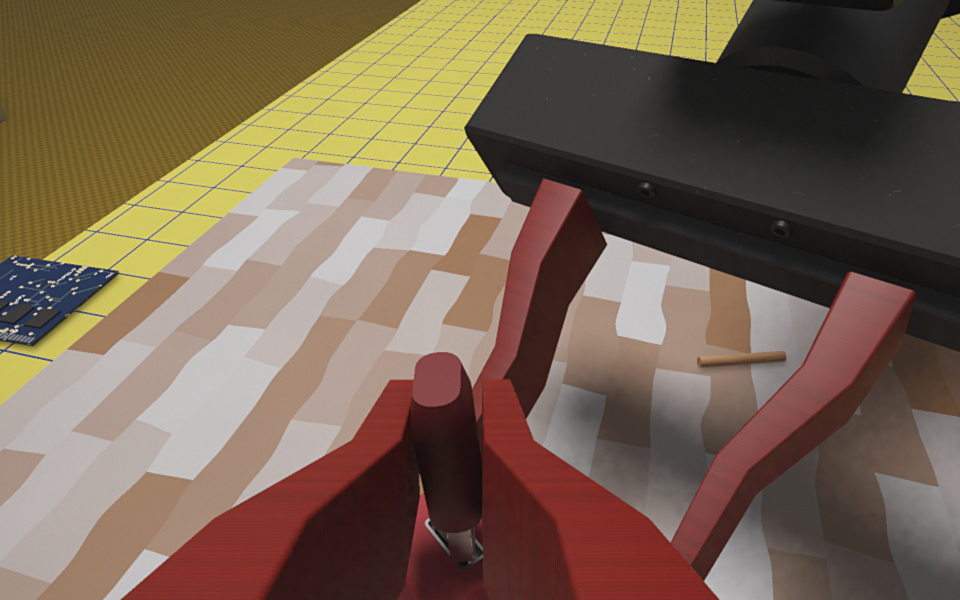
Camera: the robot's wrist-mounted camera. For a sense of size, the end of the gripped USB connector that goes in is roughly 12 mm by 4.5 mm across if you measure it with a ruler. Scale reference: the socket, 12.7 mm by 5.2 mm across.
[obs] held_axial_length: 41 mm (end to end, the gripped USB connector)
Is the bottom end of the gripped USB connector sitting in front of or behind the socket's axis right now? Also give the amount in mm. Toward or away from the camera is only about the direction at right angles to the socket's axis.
1.3 mm in front
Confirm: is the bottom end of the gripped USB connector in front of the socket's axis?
Yes
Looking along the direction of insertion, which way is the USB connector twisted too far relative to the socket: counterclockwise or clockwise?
clockwise
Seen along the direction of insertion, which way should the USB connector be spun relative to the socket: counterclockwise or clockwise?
It should be spun counterclockwise.
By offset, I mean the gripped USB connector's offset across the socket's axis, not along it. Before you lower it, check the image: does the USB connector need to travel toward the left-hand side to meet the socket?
Yes
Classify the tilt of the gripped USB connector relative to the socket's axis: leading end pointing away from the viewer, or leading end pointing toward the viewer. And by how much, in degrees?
0.2° toward
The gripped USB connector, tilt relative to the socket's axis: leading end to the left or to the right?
Right
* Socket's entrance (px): (454, 537)
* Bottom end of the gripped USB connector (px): (463, 535)
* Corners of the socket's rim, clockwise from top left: (426, 522), (447, 510), (484, 553), (462, 567)
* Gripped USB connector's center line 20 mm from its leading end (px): (452, 467)
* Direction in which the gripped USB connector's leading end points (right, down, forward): [0.09, 0.81, 0.59]
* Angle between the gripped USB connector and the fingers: 65.2°
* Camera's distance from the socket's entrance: 14.5 cm
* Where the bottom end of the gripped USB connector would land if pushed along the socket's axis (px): (463, 543)
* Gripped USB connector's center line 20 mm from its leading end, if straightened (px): (462, 466)
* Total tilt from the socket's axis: 5.4°
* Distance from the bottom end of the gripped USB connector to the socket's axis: 2.2 mm
